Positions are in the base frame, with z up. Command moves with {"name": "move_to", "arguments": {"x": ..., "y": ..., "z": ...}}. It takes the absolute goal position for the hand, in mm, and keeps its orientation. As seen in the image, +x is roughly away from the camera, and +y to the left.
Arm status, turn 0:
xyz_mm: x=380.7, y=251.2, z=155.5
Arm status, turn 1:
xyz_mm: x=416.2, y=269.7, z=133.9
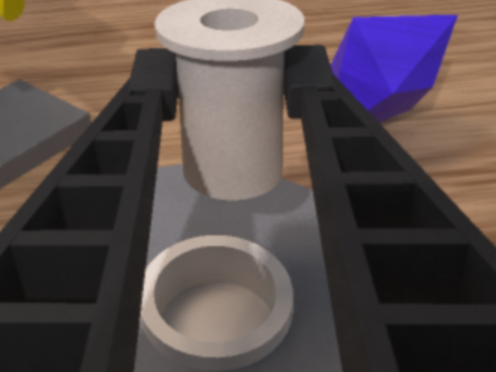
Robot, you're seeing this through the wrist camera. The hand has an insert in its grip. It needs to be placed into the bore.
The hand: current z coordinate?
133.9 mm
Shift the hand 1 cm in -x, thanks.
{"name": "move_to", "arguments": {"x": 406.2, "y": 269.7, "z": 133.9}}
